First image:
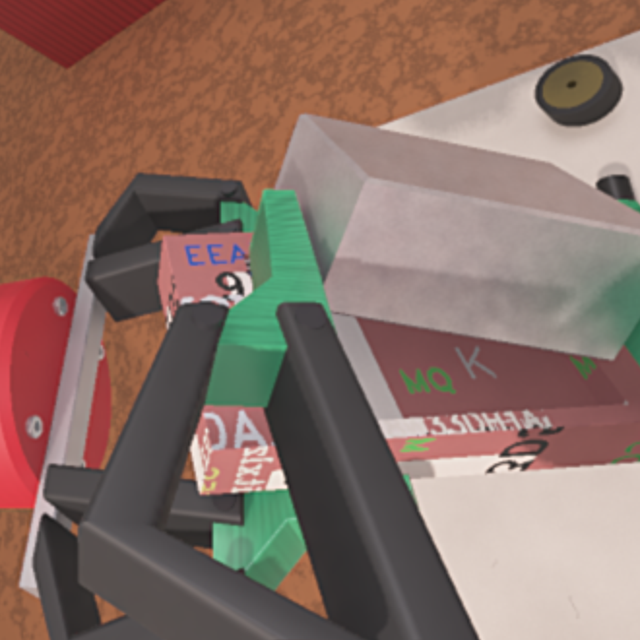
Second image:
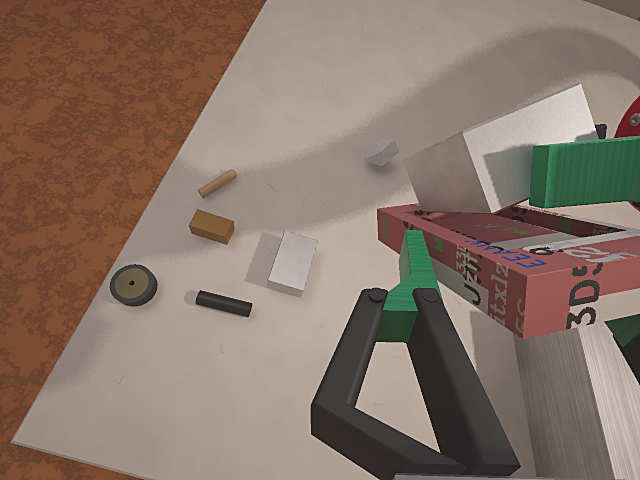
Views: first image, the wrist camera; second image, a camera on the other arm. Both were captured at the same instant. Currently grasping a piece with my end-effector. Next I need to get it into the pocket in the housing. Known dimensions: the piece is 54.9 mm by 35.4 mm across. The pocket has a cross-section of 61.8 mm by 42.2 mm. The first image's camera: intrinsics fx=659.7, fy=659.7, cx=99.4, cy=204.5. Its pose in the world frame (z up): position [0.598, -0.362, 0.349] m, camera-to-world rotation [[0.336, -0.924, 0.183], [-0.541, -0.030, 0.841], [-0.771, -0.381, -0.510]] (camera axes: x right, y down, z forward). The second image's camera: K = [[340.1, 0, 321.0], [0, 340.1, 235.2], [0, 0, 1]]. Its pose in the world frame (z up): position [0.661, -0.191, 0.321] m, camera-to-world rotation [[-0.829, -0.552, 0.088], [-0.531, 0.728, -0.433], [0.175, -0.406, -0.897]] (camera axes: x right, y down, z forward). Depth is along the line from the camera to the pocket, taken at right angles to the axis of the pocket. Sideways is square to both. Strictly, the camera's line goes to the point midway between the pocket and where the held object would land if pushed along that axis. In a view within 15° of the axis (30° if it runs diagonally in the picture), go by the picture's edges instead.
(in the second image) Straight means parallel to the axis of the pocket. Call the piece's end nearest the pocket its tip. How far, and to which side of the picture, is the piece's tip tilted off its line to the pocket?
20° to the right
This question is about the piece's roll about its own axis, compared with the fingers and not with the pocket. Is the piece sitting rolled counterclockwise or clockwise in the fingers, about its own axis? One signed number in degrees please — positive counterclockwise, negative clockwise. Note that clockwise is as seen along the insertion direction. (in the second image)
2
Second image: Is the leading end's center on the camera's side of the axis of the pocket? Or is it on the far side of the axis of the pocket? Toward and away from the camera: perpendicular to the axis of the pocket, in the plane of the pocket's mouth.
camera's side
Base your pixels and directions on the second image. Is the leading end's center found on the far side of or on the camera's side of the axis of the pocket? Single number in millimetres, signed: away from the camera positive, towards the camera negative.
-2.6
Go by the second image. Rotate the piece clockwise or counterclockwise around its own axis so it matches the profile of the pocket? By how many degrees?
6° counterclockwise
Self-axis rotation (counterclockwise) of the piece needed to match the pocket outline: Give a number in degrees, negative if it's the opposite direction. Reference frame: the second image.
6
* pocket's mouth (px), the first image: (415, 321)
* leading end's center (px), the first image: (419, 284)
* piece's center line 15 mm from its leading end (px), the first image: (450, 216)
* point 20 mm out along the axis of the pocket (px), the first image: (452, 252)
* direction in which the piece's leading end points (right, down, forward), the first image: [-0.20, 0.89, 0.41]
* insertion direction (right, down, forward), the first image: [-0.02, 0.75, 0.66]
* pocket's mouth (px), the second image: (493, 219)
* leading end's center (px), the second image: (494, 194)
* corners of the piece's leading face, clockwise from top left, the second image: (424, 212), (495, 182), (602, 167), (493, 214)
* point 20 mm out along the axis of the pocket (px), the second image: (496, 164)
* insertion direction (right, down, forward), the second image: [0.09, 0.96, 0.26]
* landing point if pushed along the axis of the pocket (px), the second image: (493, 221)
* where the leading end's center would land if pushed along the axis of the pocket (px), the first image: (403, 316)
